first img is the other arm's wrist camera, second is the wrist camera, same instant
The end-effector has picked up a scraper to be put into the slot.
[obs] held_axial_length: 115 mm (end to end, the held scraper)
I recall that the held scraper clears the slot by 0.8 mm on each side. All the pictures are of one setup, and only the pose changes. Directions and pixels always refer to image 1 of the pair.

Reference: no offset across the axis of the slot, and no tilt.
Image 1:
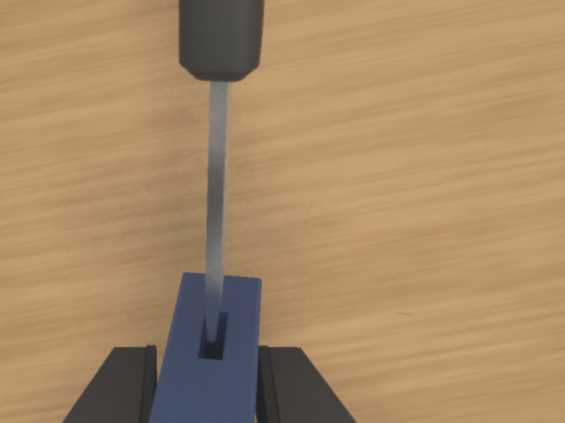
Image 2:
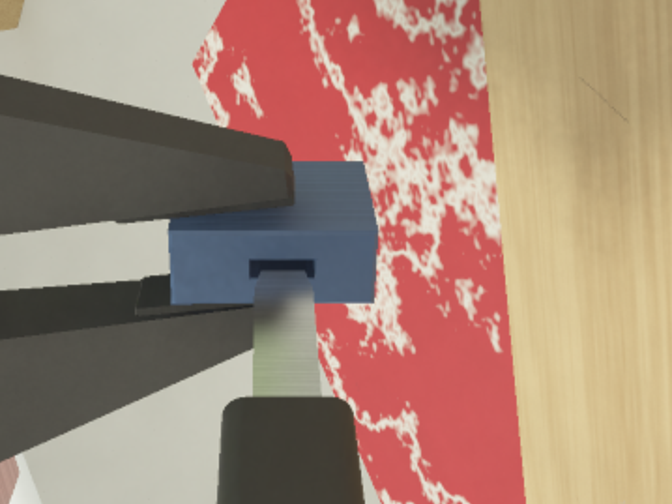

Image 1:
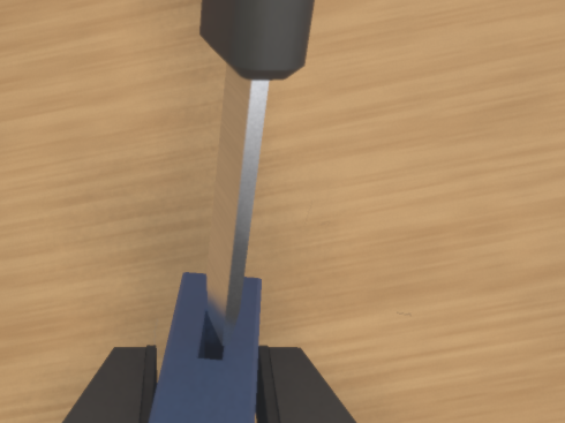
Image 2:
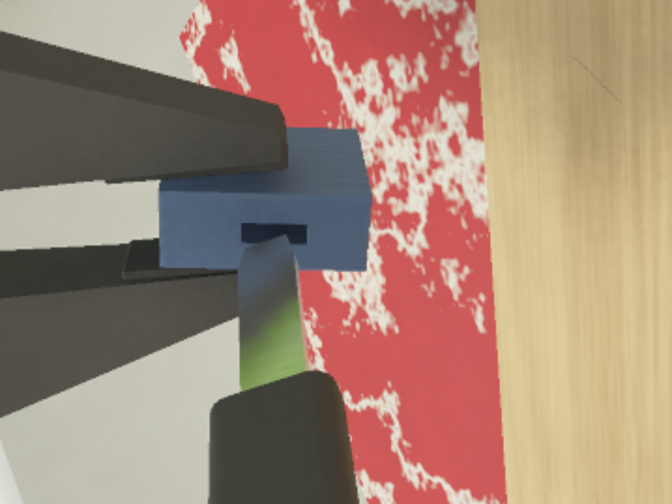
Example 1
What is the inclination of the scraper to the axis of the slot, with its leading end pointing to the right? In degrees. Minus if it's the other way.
-3

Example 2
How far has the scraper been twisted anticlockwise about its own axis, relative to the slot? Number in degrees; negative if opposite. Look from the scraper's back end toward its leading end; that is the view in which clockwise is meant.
+22

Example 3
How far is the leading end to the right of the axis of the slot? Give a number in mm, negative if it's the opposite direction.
+0.8

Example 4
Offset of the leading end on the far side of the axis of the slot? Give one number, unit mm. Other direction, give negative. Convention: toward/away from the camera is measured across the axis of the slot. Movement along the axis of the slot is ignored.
-1.5

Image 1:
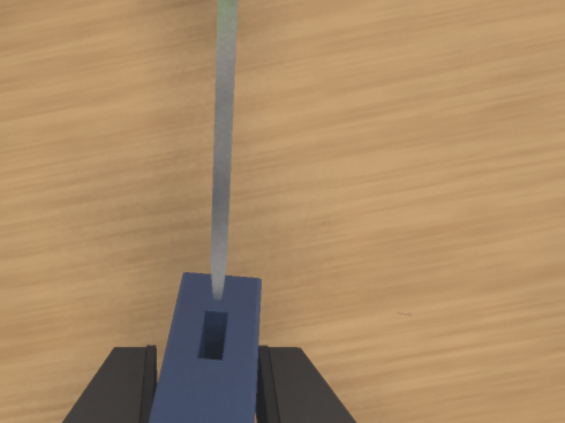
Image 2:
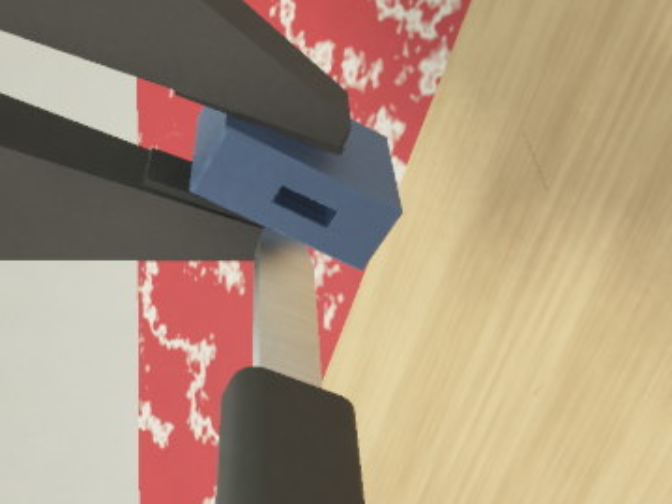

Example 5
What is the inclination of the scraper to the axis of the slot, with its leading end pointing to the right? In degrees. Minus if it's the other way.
0

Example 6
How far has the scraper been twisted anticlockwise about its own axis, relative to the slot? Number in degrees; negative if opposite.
+3

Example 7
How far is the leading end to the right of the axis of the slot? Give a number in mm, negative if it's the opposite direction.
+0.5

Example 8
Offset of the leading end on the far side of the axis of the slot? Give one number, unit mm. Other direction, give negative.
-4.6

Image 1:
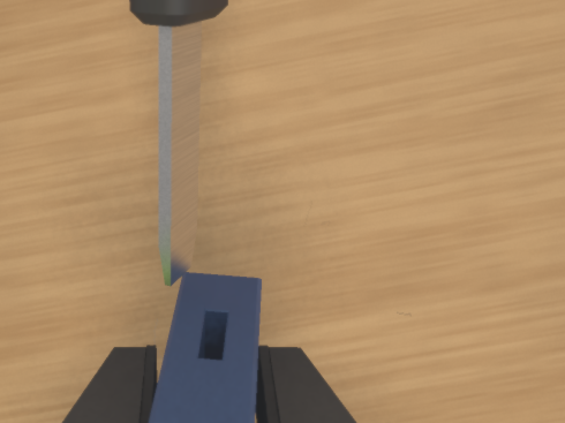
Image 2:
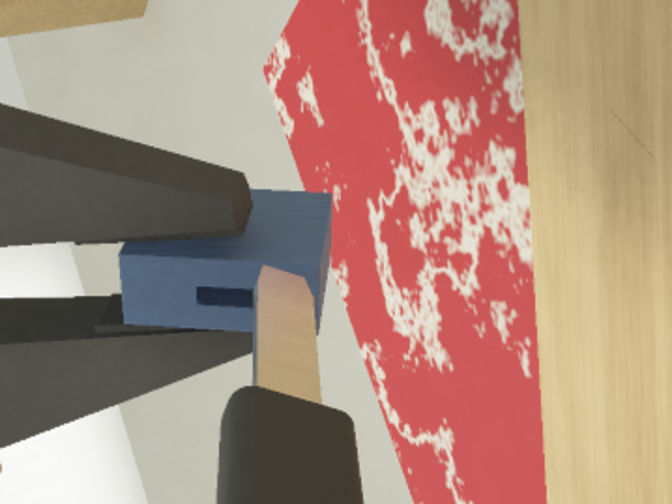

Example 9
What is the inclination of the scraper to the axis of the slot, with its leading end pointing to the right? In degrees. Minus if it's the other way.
0

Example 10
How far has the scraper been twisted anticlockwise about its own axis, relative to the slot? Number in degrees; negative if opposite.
-19

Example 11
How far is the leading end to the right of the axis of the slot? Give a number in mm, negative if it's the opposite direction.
-6.5

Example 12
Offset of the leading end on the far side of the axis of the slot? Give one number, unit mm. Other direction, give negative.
+11.9

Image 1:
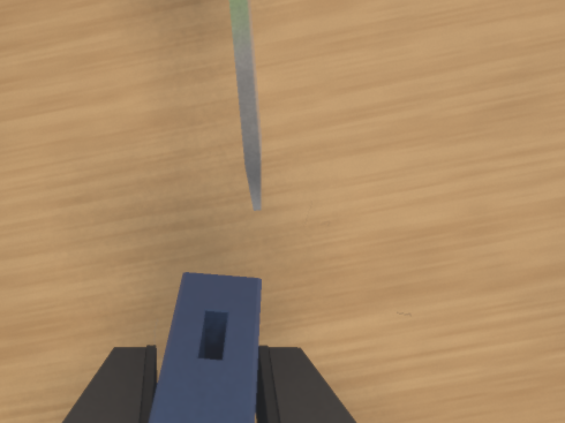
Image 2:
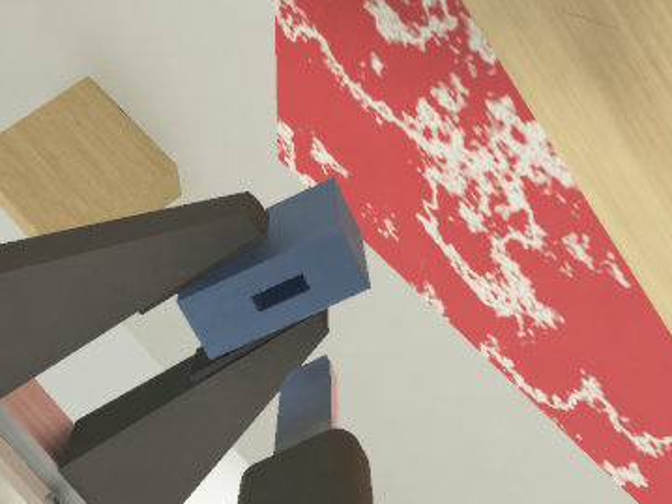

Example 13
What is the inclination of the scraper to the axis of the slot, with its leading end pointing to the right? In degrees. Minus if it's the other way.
+8

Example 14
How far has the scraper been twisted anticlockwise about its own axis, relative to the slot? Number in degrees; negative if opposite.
+1

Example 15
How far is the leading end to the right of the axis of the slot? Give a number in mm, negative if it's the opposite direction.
+6.2

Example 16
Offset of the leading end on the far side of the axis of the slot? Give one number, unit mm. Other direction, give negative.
+3.0
